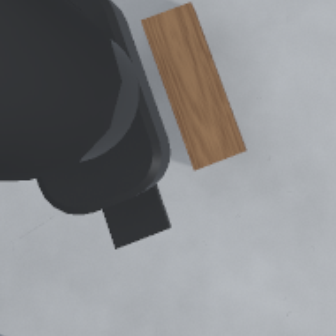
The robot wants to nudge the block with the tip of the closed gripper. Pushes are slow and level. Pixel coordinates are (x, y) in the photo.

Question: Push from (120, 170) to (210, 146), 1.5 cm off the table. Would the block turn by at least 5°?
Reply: Yes.
